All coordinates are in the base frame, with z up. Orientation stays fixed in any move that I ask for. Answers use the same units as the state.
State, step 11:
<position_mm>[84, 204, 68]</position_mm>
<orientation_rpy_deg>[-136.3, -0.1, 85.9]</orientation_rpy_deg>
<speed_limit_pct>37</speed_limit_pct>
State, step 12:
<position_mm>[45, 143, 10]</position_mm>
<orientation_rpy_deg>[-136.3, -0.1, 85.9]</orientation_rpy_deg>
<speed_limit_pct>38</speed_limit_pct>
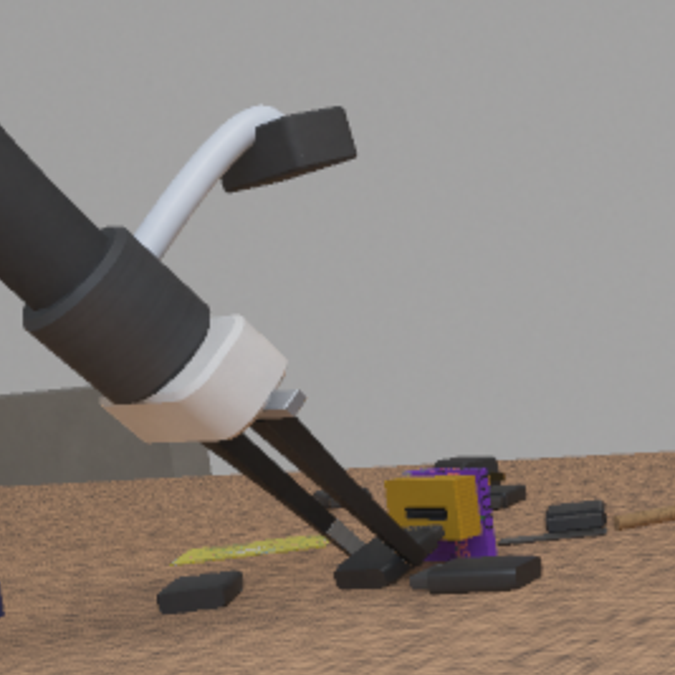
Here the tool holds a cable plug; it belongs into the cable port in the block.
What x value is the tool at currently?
45 mm
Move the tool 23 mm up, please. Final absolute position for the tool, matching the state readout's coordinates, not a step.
[45, 143, 33]
